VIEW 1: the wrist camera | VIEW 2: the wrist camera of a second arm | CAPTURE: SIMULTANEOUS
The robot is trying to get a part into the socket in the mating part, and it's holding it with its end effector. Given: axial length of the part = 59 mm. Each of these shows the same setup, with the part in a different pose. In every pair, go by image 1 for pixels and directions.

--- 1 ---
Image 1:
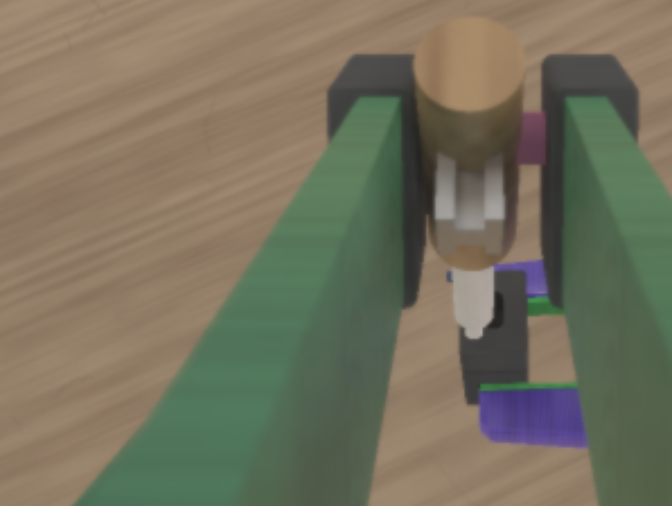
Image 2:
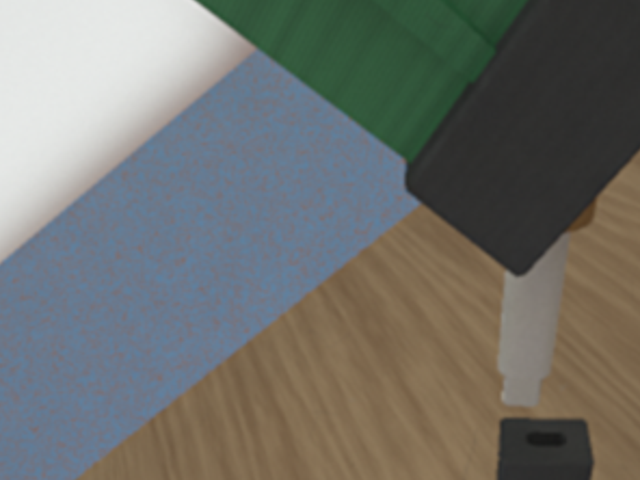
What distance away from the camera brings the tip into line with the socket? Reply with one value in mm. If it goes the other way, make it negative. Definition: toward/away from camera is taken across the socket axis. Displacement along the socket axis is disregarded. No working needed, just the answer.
3.7

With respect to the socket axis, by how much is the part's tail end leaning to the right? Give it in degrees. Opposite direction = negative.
2

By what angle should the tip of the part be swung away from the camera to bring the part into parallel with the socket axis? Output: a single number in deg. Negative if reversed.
1

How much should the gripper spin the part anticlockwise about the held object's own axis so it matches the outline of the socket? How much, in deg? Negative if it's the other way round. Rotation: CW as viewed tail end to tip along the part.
0

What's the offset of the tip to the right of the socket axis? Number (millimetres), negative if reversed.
-3.1

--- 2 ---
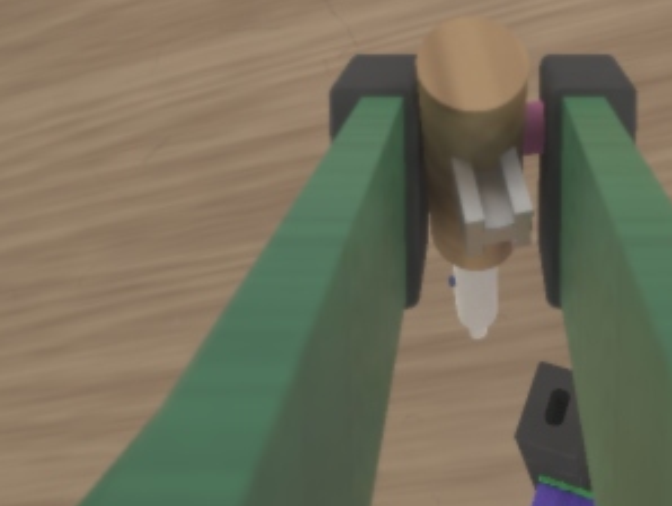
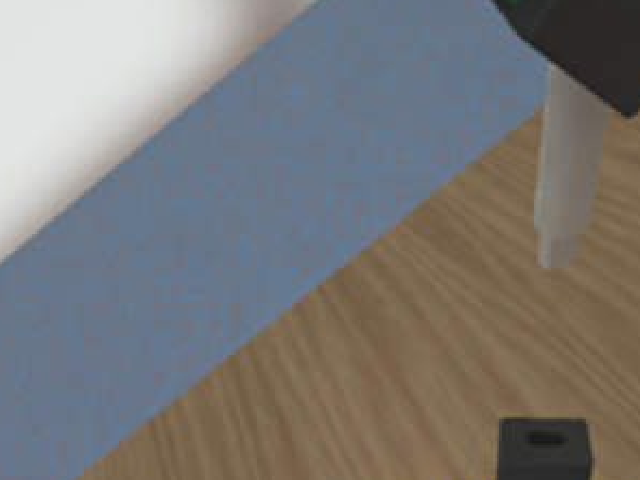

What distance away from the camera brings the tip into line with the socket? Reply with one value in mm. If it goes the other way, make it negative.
-5.9

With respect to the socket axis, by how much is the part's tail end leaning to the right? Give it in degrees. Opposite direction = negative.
9

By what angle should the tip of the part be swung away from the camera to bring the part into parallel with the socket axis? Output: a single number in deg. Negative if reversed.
-7

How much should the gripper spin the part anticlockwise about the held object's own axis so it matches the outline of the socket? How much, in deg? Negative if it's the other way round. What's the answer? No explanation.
-33

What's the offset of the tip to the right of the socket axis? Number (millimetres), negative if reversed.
-7.6

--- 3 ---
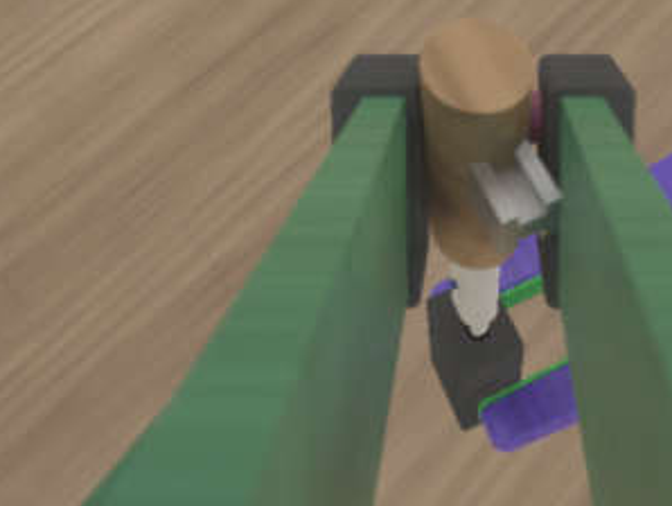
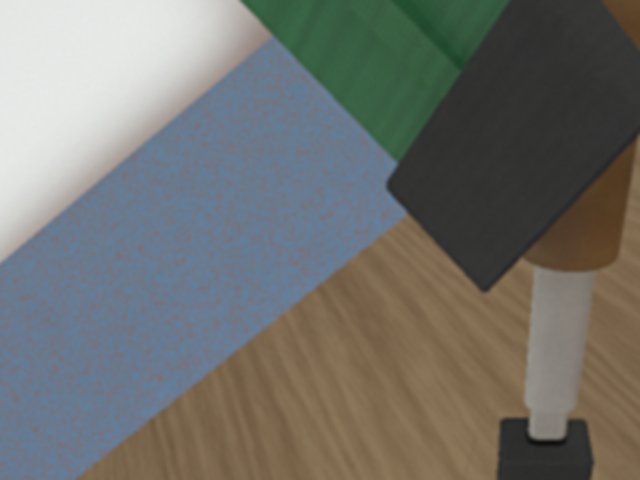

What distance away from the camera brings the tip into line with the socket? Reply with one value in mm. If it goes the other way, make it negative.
0.0

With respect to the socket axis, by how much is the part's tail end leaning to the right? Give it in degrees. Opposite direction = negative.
0

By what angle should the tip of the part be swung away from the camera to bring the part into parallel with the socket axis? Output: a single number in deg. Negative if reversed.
0

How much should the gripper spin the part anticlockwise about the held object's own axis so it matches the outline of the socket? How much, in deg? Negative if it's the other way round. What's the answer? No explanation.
0

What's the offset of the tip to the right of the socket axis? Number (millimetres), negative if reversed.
0.0

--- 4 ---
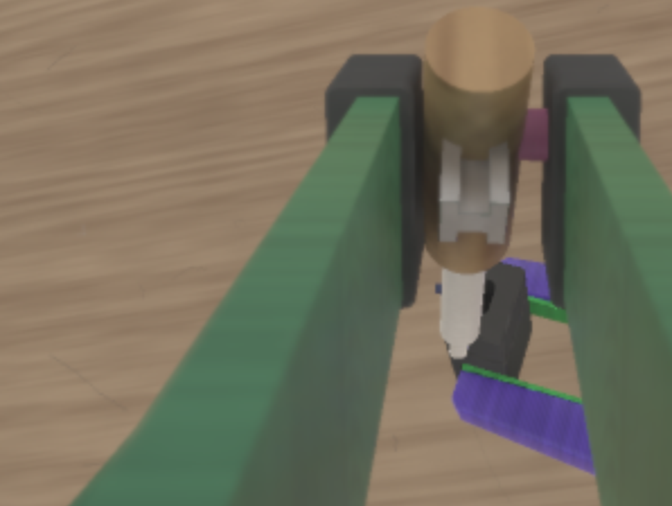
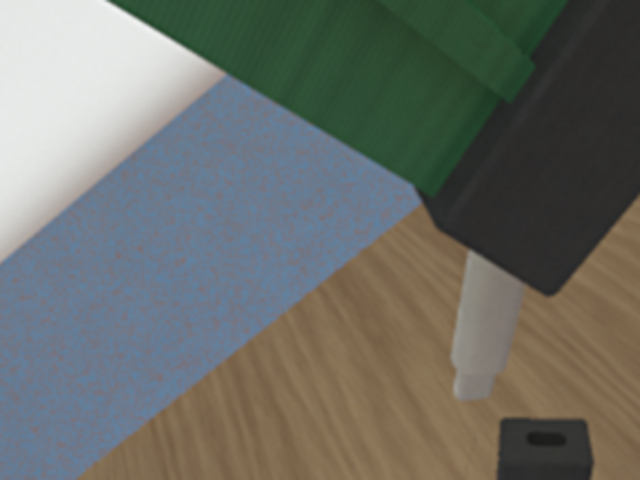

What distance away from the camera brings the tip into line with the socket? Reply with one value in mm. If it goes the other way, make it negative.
9.8

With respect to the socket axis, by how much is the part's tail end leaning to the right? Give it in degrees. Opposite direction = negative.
10

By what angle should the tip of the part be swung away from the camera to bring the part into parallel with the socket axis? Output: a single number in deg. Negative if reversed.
3

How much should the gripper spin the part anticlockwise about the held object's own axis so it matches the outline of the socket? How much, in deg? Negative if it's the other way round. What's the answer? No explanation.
-18

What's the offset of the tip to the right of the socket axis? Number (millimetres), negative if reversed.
-5.3

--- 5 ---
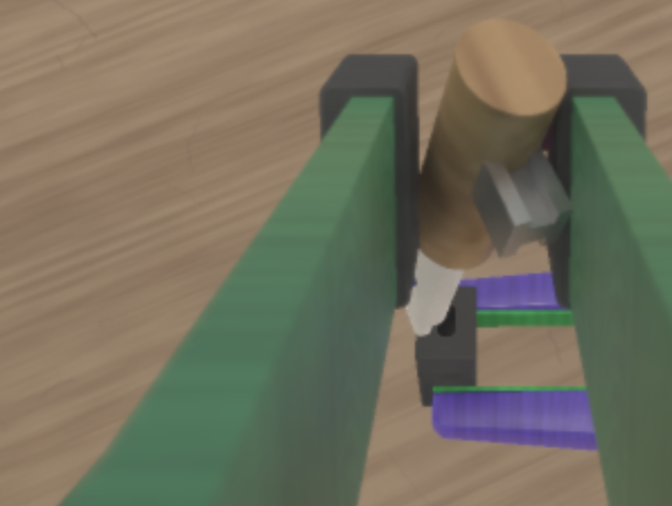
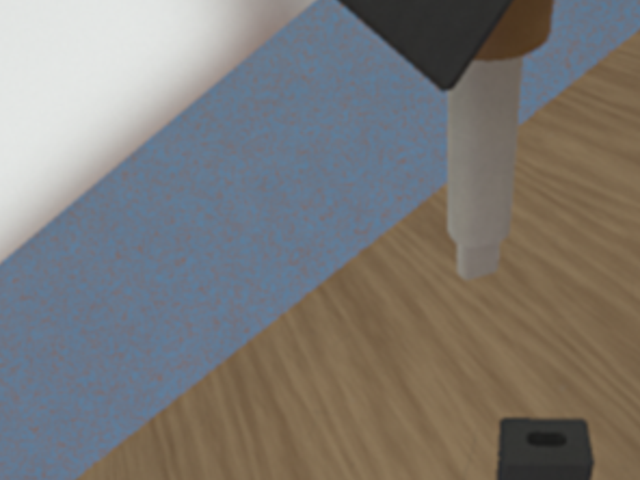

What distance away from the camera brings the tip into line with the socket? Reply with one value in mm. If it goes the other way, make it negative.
10.2

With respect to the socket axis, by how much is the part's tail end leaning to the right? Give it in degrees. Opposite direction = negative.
12

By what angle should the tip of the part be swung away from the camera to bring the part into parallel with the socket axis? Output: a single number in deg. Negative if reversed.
-2

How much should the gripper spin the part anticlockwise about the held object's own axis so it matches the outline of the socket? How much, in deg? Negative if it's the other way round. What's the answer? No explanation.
-24

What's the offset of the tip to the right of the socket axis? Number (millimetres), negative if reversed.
-4.5

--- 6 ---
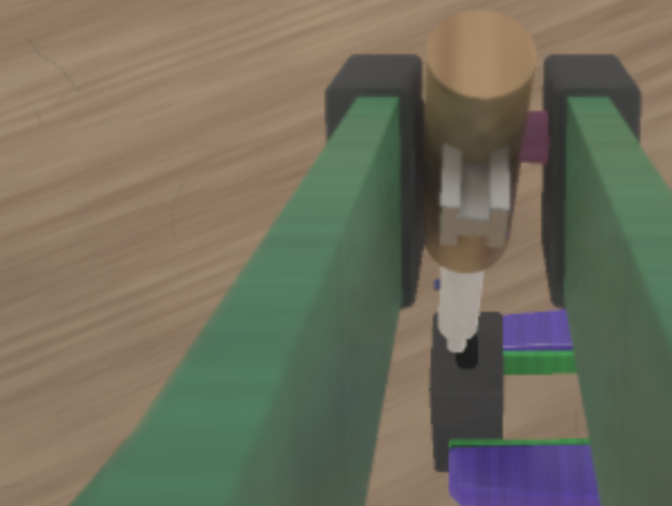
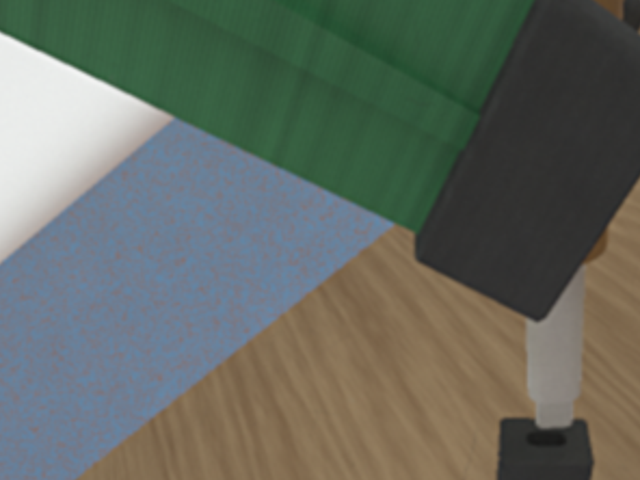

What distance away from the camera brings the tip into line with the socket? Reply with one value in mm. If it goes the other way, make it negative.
-1.2

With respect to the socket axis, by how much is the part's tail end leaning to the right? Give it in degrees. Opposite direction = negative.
3

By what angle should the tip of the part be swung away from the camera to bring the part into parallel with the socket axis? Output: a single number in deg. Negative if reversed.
-6

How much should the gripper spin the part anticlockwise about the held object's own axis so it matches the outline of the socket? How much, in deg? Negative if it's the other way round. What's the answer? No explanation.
0

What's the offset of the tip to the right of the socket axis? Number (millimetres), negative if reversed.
-1.5
